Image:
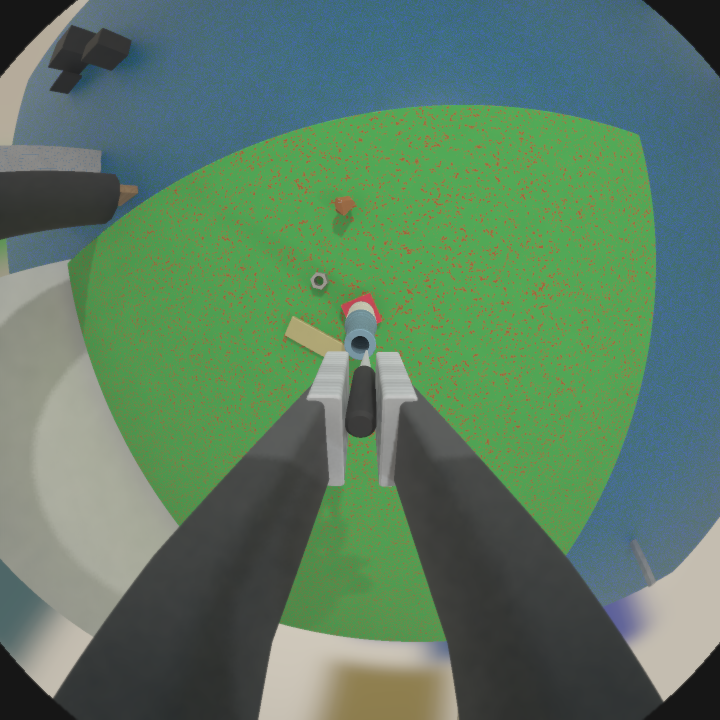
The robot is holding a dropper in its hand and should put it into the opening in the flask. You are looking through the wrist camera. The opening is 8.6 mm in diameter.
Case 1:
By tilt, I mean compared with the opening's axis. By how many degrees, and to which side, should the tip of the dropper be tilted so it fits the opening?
2° to the left

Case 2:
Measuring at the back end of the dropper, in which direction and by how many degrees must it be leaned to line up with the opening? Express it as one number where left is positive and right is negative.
-2°

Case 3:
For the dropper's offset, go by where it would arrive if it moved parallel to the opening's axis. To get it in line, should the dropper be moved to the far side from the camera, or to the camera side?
To the camera side, 3 mm.

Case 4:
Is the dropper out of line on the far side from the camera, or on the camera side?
On the far side from the camera, 3 mm.

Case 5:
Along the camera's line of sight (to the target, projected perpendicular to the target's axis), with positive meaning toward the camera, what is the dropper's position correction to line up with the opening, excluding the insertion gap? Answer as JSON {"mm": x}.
{"mm": 3}

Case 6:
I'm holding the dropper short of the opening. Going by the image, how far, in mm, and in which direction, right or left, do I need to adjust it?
3 mm, left

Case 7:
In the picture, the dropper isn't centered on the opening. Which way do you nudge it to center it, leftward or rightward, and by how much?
Leftward, 3 mm
